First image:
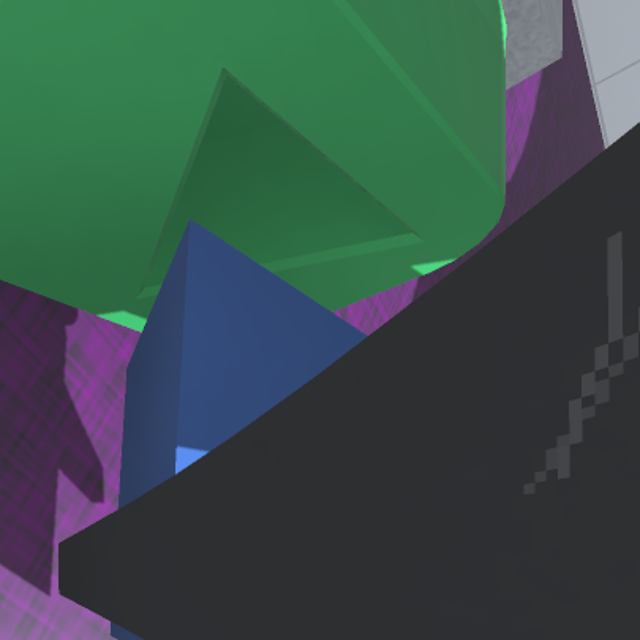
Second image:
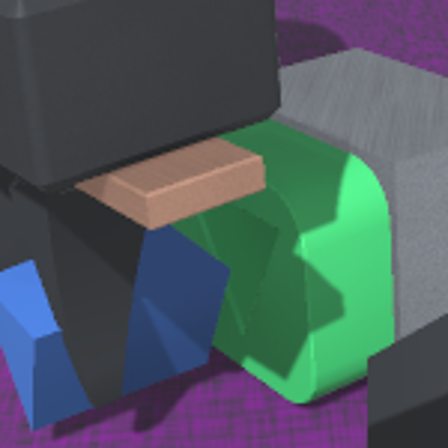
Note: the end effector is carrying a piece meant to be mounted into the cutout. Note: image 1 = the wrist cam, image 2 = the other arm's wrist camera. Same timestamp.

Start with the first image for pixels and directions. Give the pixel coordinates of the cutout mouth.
x=256, y=225

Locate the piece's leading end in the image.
x=226, y=321

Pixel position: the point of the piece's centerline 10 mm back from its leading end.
x=223, y=394

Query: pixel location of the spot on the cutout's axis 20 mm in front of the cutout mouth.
x=254, y=382

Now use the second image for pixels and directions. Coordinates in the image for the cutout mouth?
x=233, y=248

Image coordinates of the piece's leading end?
x=196, y=282

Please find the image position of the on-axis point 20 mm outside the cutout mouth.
x=155, y=277

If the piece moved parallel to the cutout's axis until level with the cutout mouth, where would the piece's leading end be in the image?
x=235, y=267

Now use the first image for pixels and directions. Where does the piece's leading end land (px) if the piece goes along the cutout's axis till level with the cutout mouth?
x=228, y=244

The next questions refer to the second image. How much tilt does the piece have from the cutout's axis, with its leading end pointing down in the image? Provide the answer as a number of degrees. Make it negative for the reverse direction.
1

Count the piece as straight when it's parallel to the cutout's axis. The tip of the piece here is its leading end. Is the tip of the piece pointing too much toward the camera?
Yes

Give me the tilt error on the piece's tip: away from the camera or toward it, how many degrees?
Toward the camera, 3°

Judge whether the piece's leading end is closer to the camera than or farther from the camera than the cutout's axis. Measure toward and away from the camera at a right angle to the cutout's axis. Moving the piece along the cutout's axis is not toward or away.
farther

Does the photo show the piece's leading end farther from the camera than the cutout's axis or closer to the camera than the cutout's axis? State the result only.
farther

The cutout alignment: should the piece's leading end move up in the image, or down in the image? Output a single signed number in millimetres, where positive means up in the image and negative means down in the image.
4
